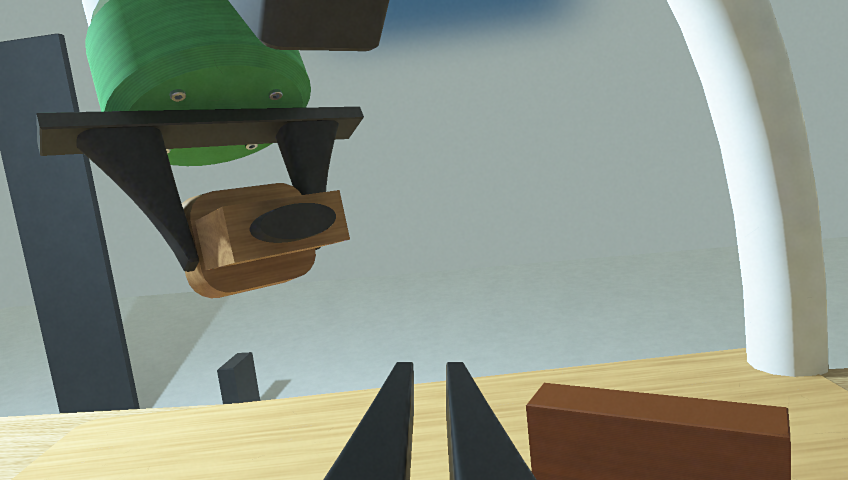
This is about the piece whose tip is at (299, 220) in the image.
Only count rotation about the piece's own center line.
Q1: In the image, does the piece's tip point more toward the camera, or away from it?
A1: toward

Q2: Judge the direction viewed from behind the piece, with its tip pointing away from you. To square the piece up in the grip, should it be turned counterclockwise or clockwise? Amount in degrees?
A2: 2° counterclockwise
